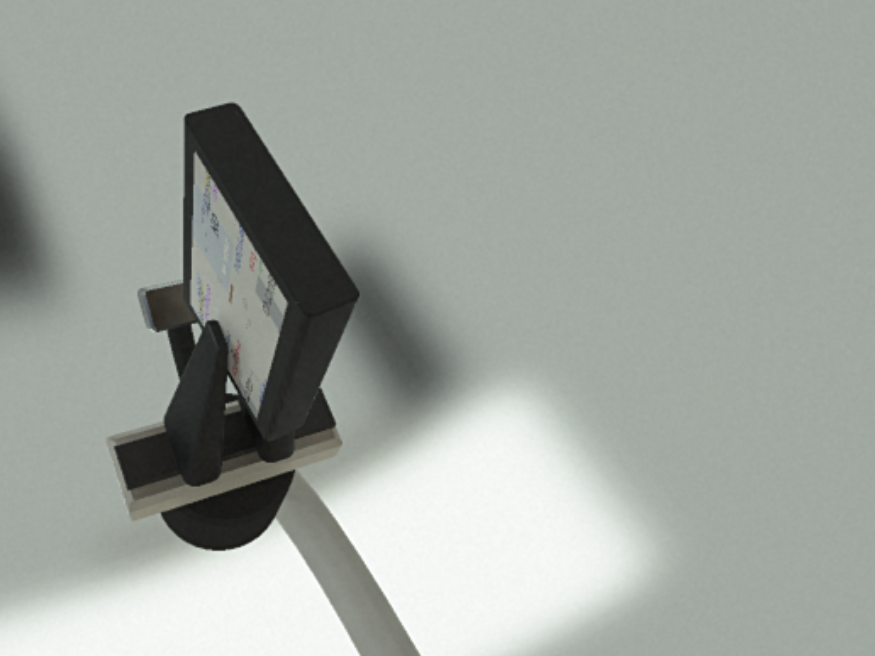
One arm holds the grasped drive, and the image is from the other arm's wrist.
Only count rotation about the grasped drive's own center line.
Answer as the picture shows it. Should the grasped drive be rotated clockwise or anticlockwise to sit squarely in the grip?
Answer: Clockwise
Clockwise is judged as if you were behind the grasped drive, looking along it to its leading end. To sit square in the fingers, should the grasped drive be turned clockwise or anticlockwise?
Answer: Anticlockwise
